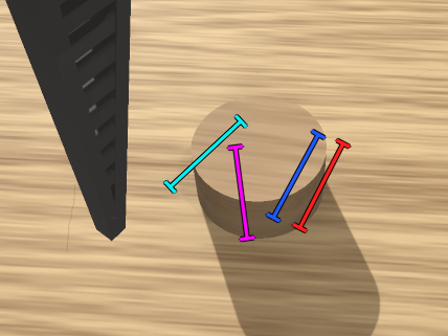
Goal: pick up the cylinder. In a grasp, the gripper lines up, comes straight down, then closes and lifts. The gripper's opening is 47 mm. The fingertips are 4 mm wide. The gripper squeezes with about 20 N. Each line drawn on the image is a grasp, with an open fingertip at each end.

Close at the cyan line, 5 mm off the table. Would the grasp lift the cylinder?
No.
